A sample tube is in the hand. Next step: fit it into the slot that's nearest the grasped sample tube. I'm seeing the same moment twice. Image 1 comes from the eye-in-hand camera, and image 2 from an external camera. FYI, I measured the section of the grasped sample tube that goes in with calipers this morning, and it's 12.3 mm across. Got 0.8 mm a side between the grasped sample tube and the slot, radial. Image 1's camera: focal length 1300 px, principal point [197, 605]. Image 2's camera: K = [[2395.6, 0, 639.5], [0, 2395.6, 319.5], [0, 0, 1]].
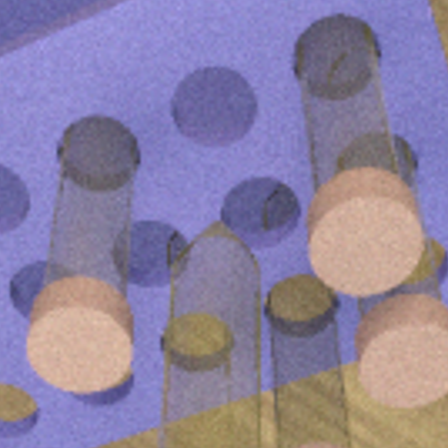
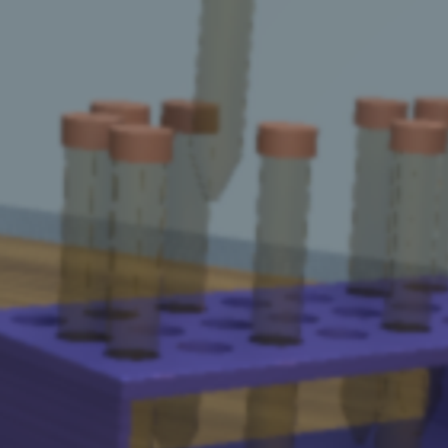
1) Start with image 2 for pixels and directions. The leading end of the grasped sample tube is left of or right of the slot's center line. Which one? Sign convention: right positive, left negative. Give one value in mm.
0
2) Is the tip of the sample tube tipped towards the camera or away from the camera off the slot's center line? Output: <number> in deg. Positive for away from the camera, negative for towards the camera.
-1
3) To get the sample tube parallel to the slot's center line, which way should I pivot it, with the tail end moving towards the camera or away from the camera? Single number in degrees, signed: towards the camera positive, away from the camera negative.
1
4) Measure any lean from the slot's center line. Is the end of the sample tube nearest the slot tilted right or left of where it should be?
left
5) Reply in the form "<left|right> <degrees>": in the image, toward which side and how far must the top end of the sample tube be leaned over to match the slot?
left 2
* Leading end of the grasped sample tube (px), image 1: [217, 230]
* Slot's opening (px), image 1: [214, 107]
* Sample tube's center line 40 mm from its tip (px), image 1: [210, 411]
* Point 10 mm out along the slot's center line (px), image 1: [214, 138]
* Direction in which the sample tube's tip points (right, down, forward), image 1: [0.03, -0.75, 0.66]
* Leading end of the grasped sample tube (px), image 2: [212, 199]
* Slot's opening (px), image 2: [205, 347]
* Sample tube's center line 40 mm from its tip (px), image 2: [225, 33]
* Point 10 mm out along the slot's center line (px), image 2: [207, 307]
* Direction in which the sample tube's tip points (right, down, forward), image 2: [-0.11, 0.98, 0.16]
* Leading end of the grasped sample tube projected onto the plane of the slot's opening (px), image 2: [204, 347]
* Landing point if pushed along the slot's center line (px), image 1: [215, 107]
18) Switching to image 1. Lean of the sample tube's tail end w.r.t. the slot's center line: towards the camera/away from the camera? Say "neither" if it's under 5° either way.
neither
